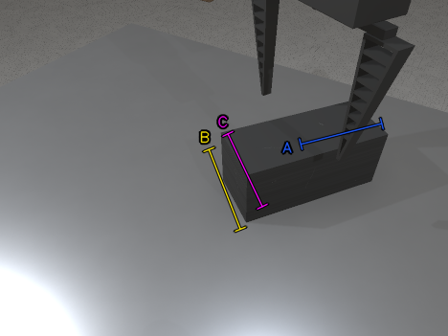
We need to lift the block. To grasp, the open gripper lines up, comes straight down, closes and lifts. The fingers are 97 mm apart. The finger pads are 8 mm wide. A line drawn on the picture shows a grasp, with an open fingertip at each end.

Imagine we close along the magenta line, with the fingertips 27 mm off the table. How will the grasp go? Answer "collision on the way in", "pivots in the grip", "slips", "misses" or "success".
success
